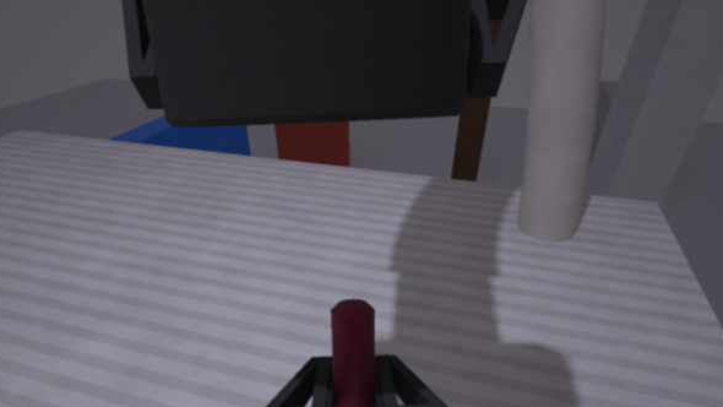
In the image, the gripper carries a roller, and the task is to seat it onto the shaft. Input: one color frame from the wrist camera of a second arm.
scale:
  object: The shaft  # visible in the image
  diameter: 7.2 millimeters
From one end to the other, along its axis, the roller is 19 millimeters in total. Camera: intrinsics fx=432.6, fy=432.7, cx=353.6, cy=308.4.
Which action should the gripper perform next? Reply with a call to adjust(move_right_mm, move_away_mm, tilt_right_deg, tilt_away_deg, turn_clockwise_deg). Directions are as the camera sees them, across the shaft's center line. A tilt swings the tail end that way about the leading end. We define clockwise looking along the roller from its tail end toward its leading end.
adjust(4.2, -1.8, 1, 4, 0)
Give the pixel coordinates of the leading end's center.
(318, 121)
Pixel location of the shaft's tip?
(352, 303)
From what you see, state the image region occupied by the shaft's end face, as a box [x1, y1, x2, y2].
[337, 298, 367, 308]
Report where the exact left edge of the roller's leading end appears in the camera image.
(175, 127)
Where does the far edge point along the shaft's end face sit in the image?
(351, 298)
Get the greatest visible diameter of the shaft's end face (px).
30
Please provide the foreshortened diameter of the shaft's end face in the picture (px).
10
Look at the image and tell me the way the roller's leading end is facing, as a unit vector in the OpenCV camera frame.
[0.04, 0.91, 0.41]
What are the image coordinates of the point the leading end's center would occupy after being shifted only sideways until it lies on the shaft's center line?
(348, 119)
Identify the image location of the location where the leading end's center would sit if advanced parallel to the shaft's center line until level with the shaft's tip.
(326, 300)
